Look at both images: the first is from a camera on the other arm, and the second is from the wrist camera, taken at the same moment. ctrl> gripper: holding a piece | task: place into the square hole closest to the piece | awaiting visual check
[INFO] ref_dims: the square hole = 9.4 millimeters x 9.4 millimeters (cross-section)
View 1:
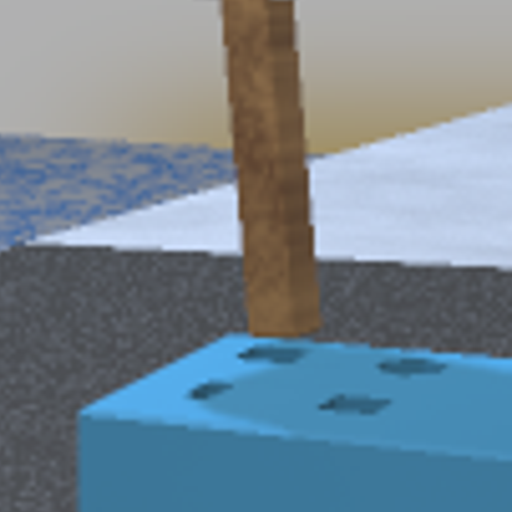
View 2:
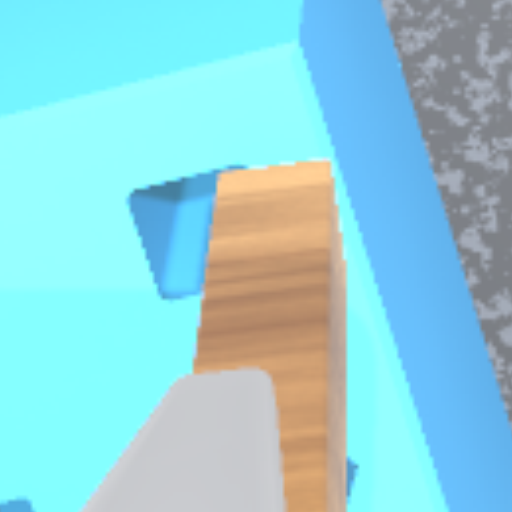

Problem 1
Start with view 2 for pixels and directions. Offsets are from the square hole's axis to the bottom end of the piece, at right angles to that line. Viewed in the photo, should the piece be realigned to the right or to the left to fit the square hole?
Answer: Left
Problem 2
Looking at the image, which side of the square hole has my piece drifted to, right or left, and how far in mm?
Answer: Right, 5.5 mm
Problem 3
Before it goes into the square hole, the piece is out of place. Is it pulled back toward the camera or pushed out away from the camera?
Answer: Pulled back
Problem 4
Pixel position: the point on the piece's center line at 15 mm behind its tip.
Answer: [277, 292]
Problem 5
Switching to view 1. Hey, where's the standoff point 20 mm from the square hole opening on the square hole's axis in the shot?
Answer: [271, 220]
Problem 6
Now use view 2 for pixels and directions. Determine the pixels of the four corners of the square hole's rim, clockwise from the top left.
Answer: [123, 192], [246, 161], [283, 273], [161, 303]
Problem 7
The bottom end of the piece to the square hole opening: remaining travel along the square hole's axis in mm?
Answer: 1.8 mm
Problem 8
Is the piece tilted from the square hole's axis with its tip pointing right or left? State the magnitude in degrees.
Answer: left, 1°
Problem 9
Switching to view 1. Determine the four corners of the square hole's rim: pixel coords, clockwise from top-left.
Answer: [231, 358], [256, 345], [314, 350], [290, 364]
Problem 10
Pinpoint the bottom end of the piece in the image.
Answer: [285, 334]
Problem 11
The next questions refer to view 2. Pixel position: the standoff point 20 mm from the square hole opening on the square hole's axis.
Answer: [180, 368]
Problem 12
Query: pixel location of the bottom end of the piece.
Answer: [282, 217]
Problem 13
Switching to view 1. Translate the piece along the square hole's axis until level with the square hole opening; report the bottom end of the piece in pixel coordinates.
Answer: [286, 345]
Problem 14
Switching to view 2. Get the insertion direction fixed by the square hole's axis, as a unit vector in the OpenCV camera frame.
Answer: [0.01, -0.32, 0.95]
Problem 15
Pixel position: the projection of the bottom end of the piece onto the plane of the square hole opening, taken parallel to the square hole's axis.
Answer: [283, 206]
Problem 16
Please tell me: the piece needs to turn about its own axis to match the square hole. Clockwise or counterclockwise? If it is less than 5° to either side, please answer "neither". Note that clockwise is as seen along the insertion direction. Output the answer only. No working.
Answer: counterclockwise
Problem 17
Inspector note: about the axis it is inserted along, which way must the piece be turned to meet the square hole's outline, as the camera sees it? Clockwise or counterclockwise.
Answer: counterclockwise
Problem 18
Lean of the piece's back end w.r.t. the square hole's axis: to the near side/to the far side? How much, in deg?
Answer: near side, 7°
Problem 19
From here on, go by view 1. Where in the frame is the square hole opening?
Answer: [273, 354]
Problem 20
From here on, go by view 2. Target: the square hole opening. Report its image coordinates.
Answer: [203, 233]
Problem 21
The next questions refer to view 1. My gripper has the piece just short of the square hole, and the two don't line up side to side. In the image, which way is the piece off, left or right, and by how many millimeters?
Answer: Right, 1.9 mm
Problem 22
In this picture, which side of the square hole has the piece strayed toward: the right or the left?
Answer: It has strayed toward the right.
